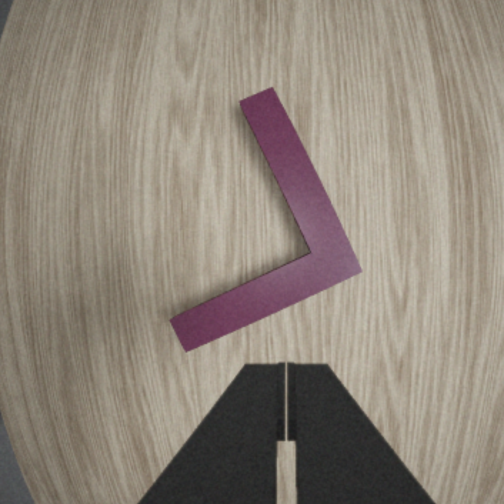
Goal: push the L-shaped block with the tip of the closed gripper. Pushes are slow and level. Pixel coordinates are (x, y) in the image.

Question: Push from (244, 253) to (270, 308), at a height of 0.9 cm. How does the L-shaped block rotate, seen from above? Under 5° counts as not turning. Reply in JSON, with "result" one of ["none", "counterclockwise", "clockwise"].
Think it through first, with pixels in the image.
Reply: In the image, it goes mostly down.
The center of mass is at (276, 235).
The push's line passes left of the center of mass.
Pushing down, left of the center of mass, turns it counterclockwise.
Answer: {"result": "counterclockwise"}
